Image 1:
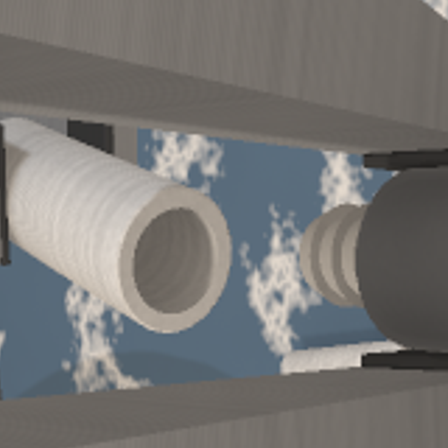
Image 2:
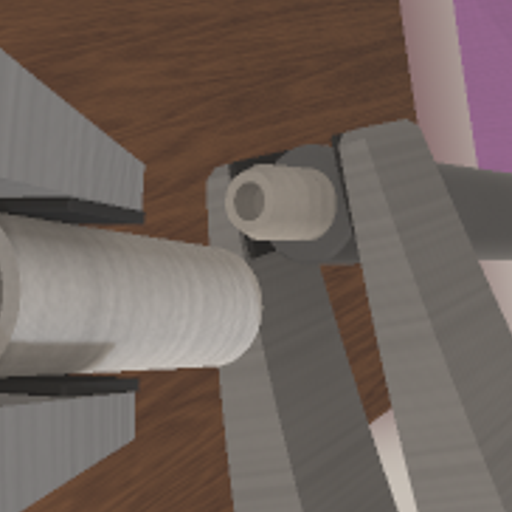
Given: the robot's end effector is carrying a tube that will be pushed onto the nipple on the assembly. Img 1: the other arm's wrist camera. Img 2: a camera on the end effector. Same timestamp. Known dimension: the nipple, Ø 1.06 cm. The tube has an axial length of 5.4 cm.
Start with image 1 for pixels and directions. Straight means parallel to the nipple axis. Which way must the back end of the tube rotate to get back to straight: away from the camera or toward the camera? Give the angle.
Toward the camera, 2.0°
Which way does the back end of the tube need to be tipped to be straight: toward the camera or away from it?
The back end needs to be tipped toward the camera.
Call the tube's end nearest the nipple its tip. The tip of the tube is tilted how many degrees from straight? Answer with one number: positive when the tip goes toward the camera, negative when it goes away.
+2.0°
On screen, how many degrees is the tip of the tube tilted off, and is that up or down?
10.5°, down
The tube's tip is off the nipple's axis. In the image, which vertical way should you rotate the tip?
Up
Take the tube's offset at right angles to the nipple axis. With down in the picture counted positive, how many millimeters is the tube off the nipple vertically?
1.5 mm
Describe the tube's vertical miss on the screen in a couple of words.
Too far down
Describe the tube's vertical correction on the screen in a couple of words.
Move it up
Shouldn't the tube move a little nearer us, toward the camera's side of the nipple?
No
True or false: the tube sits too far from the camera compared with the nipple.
False
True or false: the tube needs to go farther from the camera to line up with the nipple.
True
